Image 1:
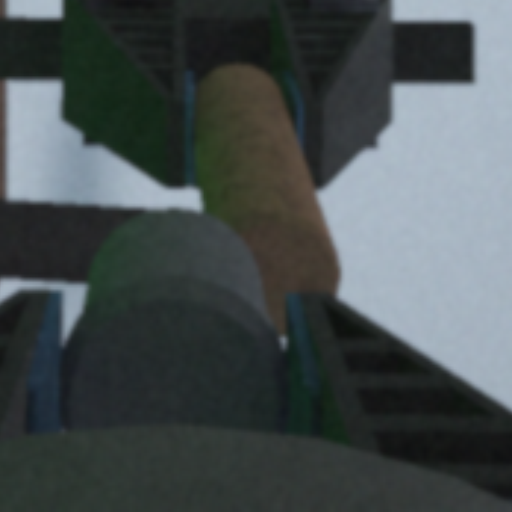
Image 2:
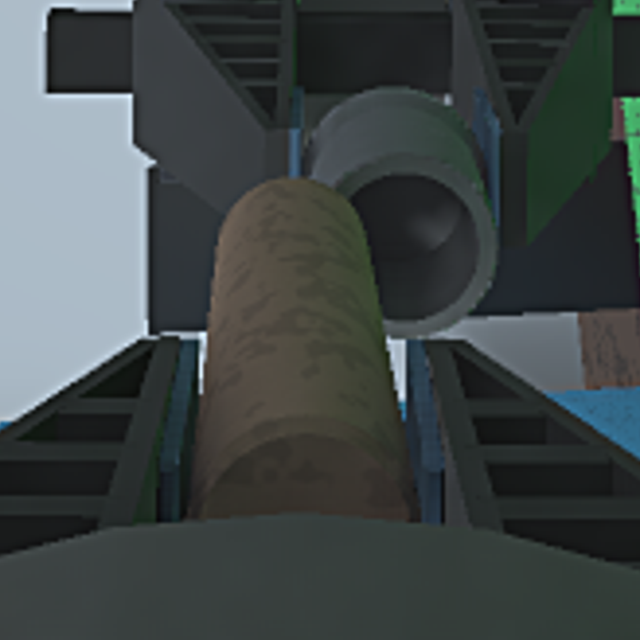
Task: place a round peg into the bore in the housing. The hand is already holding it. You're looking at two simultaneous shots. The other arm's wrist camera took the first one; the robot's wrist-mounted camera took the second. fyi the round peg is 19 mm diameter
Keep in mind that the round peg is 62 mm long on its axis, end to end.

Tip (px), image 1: (276, 279)
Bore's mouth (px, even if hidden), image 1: (174, 293)
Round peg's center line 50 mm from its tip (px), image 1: (242, 131)
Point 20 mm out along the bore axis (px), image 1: (174, 228)
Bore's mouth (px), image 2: (404, 247)
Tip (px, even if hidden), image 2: (292, 250)
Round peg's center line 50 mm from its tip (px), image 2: (301, 464)
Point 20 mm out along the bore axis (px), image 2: (417, 326)
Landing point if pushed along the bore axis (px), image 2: (292, 240)
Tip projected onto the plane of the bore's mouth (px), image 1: (278, 289)
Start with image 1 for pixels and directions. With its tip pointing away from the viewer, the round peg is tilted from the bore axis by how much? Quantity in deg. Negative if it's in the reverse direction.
4
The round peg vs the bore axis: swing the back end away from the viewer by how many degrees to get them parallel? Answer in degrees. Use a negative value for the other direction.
4
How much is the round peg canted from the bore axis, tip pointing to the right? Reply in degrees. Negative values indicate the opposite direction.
1
